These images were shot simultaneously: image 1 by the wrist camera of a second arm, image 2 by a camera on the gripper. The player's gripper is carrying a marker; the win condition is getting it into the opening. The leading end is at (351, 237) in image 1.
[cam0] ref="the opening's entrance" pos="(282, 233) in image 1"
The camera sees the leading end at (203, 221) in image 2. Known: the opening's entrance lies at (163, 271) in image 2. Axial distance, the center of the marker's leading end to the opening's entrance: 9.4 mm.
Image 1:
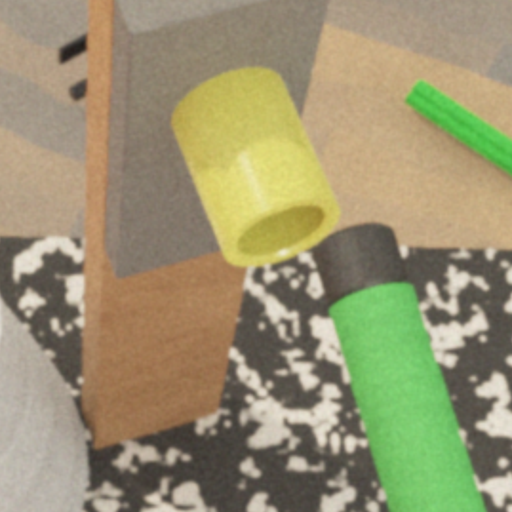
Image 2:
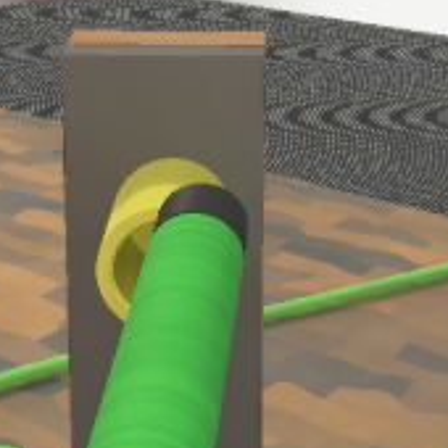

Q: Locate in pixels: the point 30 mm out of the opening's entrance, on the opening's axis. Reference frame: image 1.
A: (350, 395)
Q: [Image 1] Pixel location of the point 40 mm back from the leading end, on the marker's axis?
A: (429, 484)
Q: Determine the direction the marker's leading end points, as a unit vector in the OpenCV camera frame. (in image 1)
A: [-0.23, -0.93, 0.30]
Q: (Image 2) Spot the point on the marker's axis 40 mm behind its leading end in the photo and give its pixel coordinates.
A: (167, 379)
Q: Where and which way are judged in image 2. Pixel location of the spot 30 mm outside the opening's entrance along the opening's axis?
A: (148, 357)
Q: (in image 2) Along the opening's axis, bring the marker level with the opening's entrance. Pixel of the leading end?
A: (205, 200)
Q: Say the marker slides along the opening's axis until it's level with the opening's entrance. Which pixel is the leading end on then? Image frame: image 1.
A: (328, 187)
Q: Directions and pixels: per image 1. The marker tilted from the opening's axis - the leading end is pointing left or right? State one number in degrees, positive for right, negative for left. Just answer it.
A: +6
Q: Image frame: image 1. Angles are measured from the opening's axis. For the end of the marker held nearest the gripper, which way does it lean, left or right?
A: left
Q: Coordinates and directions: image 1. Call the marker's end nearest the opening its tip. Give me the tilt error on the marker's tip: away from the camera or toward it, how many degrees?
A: Toward the camera, 6°
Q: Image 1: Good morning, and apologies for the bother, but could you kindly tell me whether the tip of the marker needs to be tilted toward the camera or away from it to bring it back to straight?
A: Away
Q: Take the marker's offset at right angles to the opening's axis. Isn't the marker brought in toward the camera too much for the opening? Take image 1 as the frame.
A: Yes
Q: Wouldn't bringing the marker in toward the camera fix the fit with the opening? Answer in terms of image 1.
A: No
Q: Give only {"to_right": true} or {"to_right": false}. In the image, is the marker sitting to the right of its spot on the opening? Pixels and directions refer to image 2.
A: {"to_right": true}
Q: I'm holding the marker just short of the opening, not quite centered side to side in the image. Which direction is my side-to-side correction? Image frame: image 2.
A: Leftward.
